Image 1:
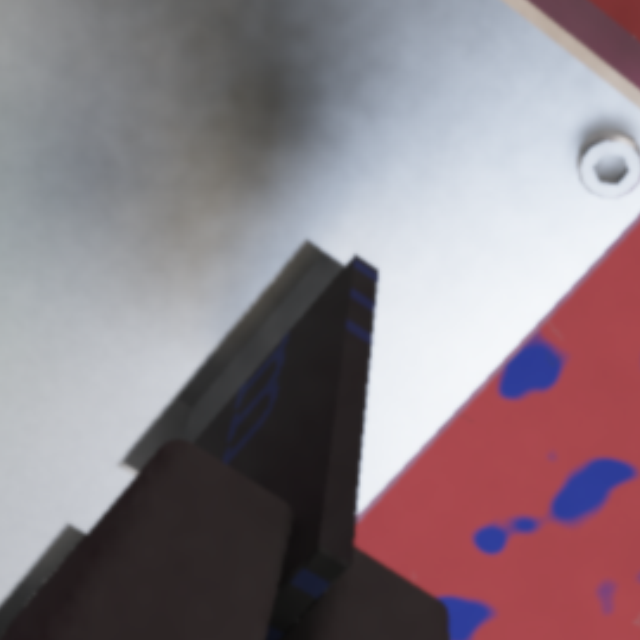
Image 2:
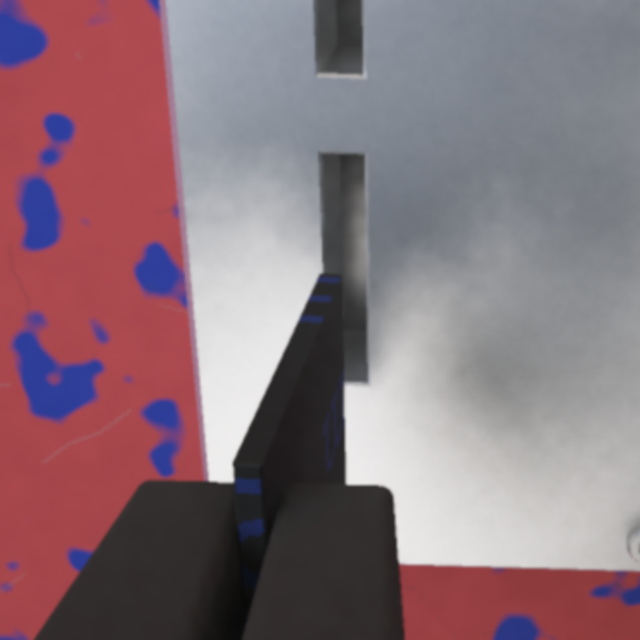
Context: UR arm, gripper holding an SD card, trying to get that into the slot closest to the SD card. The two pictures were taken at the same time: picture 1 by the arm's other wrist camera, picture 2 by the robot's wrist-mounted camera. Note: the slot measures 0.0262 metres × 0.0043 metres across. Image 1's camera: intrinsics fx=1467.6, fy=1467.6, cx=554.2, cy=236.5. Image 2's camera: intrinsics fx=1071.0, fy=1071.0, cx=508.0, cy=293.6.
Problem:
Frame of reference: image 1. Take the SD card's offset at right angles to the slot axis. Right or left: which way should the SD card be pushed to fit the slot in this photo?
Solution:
It should be pushed to the left.

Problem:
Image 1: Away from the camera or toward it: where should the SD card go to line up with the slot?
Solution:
Away from it

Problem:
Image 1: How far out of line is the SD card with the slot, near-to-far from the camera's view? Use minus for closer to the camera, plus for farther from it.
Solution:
-7 mm

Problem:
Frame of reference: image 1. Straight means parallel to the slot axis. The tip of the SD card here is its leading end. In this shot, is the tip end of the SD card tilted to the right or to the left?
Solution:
It's tilted to the left.

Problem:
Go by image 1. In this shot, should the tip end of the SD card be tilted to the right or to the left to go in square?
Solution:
It should be tilted to the right.

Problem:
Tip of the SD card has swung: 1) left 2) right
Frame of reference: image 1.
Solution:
1
